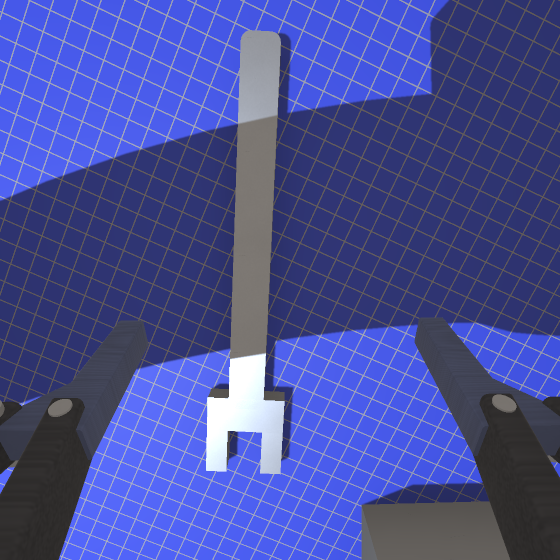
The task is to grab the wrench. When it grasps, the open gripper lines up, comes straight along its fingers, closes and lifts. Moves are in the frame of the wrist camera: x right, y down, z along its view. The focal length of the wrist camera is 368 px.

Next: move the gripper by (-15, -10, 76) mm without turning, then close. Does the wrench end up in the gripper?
Yes

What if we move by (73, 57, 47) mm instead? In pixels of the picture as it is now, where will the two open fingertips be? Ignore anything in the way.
(352, 447) and (544, 445)

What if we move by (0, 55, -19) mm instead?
(119, 555) and (443, 553)

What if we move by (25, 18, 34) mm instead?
(238, 366) and (446, 364)

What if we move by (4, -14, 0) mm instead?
(160, 287) and (430, 284)

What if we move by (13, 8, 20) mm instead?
(201, 346) and (432, 344)

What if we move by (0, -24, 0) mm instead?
(145, 255) and (416, 252)

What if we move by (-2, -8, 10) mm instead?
(150, 306) and (399, 304)

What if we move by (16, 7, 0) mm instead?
(198, 354) and (469, 351)
